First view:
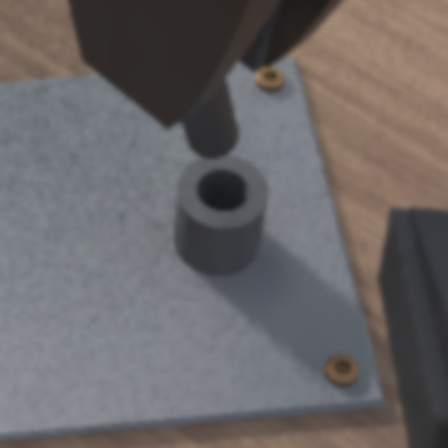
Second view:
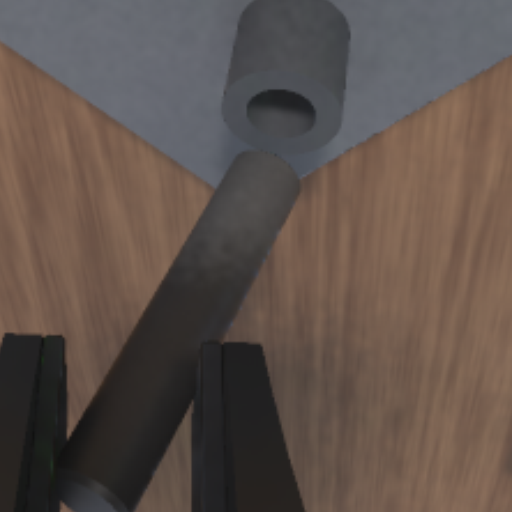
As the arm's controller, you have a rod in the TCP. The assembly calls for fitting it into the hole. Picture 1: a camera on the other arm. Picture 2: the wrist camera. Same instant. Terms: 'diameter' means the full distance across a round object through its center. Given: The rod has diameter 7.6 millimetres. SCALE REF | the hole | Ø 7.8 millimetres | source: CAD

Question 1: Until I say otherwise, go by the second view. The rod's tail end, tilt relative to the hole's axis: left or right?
left
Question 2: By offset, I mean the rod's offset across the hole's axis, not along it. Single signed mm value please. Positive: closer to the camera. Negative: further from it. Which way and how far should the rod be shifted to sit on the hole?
-2.6
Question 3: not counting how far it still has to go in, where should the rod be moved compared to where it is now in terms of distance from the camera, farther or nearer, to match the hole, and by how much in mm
farther, 2.6 mm
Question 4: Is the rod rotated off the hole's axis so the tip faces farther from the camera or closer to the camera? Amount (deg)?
closer, 1°
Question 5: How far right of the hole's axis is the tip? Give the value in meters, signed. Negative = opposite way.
-0.0004
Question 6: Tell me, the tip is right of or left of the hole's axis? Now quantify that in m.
left, 0.0004 m
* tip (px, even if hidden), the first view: x=213, y=137
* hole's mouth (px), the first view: x=222, y=190
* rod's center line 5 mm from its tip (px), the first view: x=209, y=122
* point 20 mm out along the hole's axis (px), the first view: x=233, y=107
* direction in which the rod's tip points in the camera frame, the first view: [0.24, 0.43, 0.87]
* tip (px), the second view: x=268, y=173
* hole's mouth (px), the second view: x=281, y=114
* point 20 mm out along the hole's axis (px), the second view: x=259, y=258
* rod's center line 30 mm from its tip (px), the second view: x=133, y=416
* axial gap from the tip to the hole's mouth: 0.0111 m
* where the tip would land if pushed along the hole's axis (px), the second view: x=280, y=97
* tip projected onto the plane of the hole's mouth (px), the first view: x=208, y=181
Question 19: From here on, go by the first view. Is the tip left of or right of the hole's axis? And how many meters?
left, 0.0023 m
